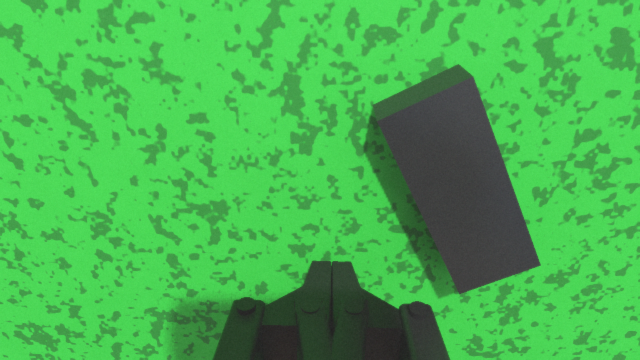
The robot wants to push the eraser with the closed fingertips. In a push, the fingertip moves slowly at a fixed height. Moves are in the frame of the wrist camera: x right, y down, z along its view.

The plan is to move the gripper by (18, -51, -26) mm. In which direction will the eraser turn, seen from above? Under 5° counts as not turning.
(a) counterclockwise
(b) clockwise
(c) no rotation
b

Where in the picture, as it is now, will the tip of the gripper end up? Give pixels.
(414, 82)

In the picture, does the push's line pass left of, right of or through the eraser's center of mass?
Left of it

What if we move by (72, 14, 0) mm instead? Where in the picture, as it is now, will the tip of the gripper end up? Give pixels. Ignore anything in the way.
(583, 331)
